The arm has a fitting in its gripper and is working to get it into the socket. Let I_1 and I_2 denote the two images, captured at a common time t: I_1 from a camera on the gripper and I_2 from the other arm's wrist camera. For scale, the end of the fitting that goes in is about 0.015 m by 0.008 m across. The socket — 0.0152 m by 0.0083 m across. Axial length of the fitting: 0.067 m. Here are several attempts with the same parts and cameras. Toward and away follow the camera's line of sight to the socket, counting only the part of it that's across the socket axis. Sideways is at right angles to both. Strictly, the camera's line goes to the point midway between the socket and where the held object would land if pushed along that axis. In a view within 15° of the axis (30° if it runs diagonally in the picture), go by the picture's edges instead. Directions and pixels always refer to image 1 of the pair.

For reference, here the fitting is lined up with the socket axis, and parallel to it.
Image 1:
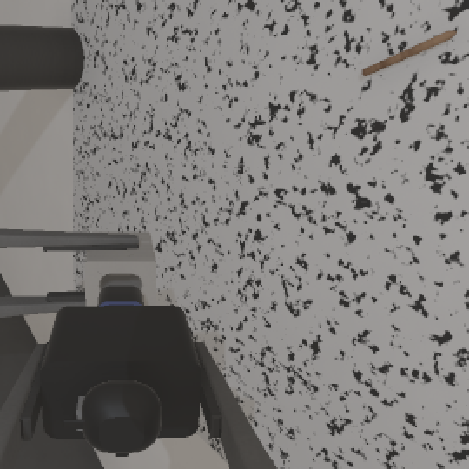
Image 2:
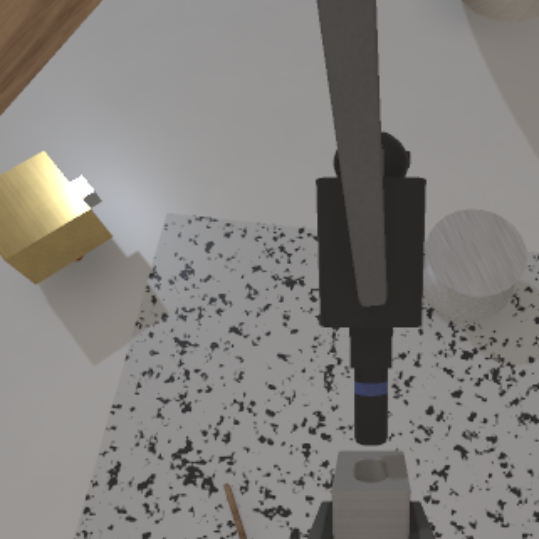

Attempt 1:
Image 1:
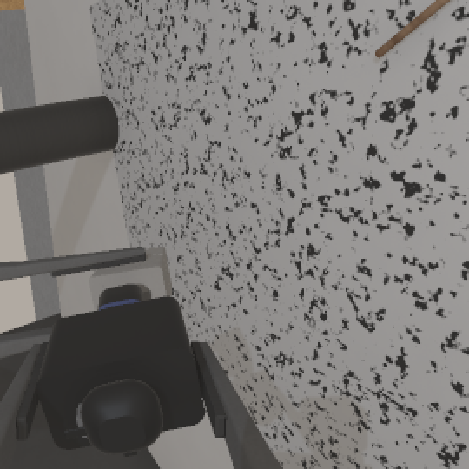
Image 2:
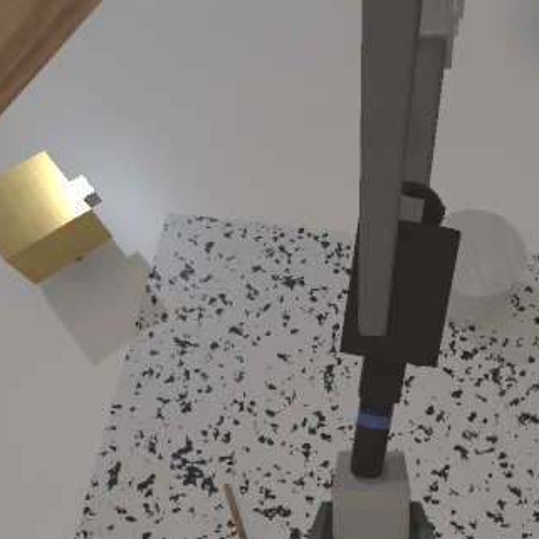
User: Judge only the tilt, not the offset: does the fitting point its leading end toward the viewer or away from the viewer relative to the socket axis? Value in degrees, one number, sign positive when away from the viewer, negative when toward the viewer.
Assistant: -5
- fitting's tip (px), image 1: (121, 296)
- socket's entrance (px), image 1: (129, 297)

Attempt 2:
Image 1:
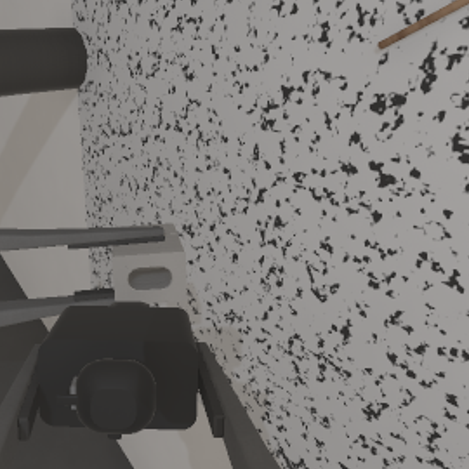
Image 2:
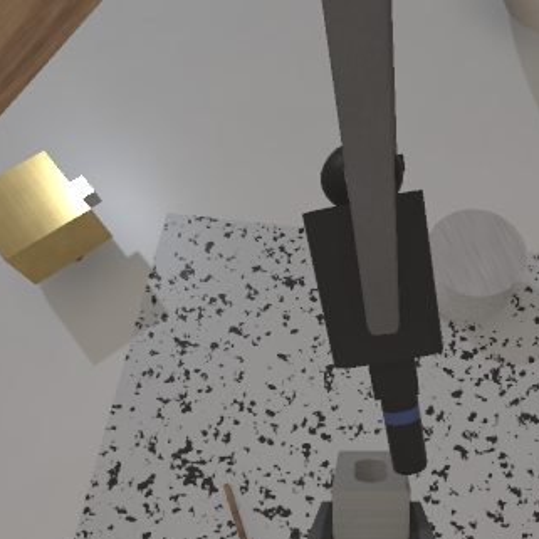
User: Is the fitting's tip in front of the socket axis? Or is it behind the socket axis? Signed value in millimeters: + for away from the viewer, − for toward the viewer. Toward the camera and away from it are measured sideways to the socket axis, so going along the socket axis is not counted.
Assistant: 9.1
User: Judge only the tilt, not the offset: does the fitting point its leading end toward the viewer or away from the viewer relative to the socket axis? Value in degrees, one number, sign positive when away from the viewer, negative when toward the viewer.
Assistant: 10
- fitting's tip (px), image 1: (129, 312)
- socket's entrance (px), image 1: (149, 279)

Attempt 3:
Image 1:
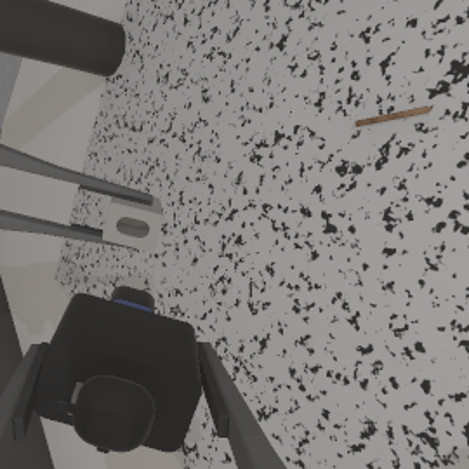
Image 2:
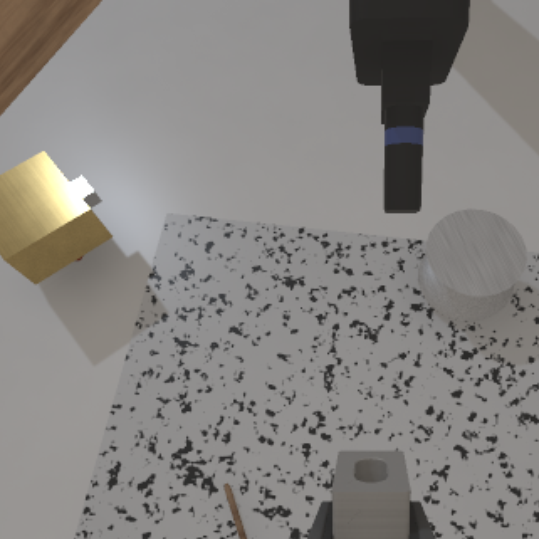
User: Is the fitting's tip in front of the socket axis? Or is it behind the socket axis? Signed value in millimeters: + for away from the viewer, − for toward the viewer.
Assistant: 7.3
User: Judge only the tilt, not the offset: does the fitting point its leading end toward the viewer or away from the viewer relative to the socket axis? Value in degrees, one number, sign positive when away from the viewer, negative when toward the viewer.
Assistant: 1
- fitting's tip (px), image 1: (133, 298)
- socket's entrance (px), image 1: (132, 227)

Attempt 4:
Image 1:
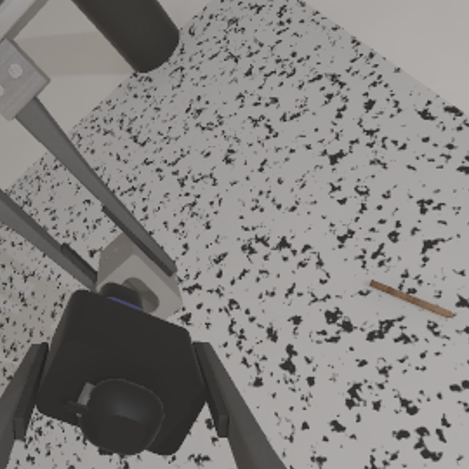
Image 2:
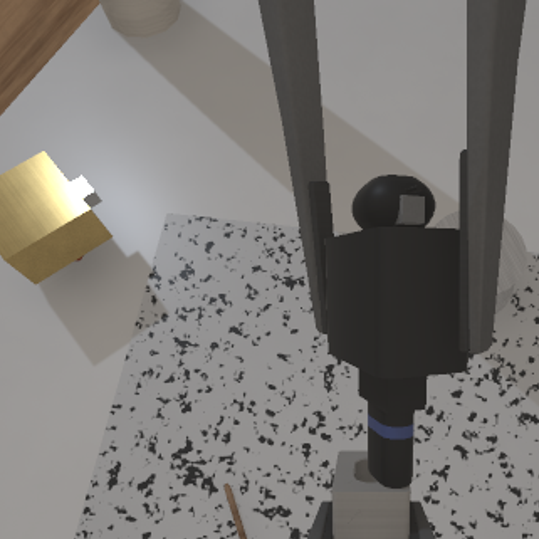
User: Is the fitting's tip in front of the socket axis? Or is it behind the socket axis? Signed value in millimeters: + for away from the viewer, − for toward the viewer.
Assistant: -0.5
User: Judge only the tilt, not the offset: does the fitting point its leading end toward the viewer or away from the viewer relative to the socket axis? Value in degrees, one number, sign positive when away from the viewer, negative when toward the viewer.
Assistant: 0
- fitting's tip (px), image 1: (120, 296)
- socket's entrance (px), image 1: (139, 296)

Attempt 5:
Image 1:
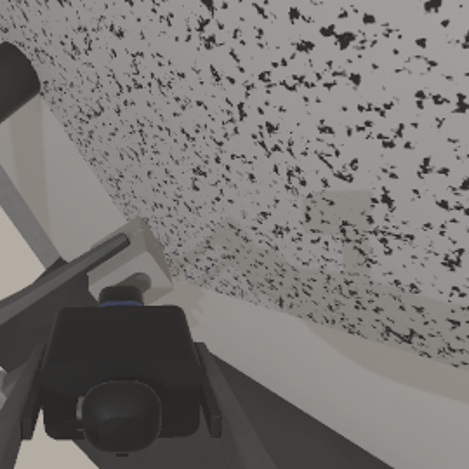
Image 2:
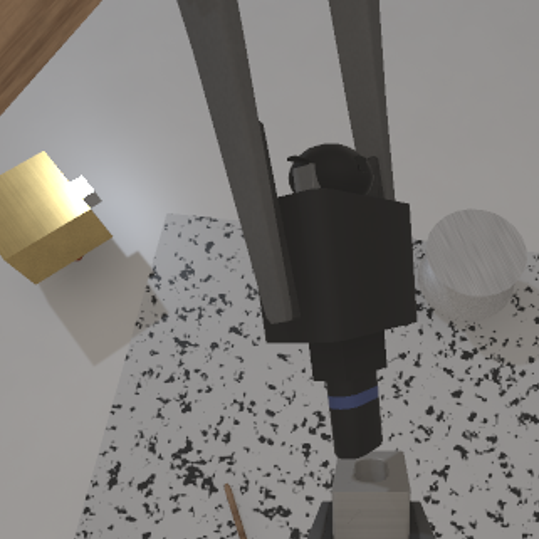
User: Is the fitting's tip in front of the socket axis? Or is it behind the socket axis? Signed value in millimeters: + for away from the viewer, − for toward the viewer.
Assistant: -1.1
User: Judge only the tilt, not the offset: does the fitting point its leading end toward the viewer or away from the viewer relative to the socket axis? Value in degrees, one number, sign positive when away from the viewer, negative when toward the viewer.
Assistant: 5
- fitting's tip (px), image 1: (120, 296)
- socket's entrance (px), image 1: (131, 288)
